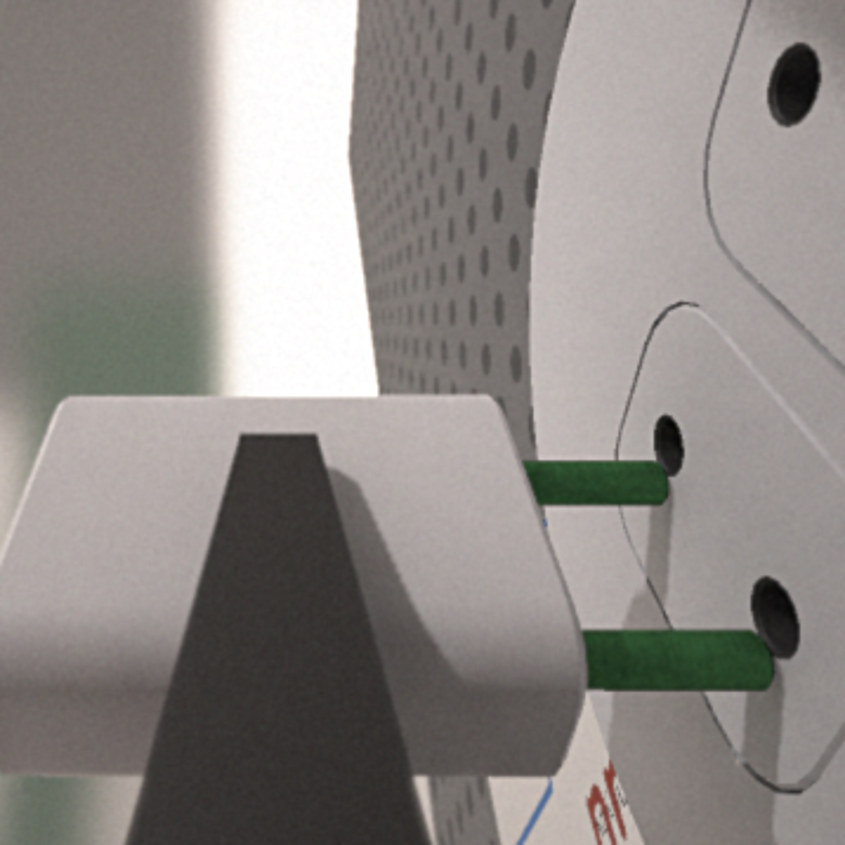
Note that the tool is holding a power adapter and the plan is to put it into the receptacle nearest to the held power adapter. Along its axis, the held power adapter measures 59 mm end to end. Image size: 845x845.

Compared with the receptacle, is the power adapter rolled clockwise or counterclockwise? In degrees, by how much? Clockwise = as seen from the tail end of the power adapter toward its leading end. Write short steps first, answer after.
Across its leading end, its midline runs from [652, 468] to [775, 685]
Matched to the receptacle, that would run from [653, 466] to [775, 686]
So it's rolled about 1° counterclockwise
So: 1° counterclockwise
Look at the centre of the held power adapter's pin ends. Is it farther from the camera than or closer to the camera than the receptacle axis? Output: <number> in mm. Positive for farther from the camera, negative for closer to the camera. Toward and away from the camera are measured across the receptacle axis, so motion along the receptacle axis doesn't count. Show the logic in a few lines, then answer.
Leading end at [705, 561], receptacle at [714, 521]
Gap along the axis ≈ 0.3 mm
Pushed straight in, it lands at [709, 561]
Its miss has a component of 12.3 px farther from the camera
Scale that way ≈ 6.06 px/mm
Offset = 12.3 / 6.06 = 2.0 mm
So: 2.0
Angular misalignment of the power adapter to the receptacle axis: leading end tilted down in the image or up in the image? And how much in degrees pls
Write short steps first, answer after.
Leading end at [705, 561]
50 mm back along its center line: [134, 561]
If it were straight, that would be at [133, 566]
The difference has a component of 5.2 px up in the image
At about 12.05 px/mm, that's 5.2 / 12.05 = 0.4 mm
Its tail end leans asin(0.4 / 50) = 0° that way
So: 0°
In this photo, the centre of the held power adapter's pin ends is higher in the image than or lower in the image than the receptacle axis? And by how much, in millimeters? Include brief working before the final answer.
Leading end at [705, 561], receptacle at [714, 521]
Gap along the axis ≈ 0.3 mm
Pushed straight in, it lands at [709, 561]
Its miss has a component of 40.4 px down in the image
Scale that way ≈ 12.2 px/mm
Offset = 40.4 / 12.2 = 3.3 mm
So: 3.3 mm lower
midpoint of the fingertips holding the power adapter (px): [278, 529]
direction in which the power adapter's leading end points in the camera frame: [1.00, 0.00, -0.01]
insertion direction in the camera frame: [1.00, -0.01, 0.01]
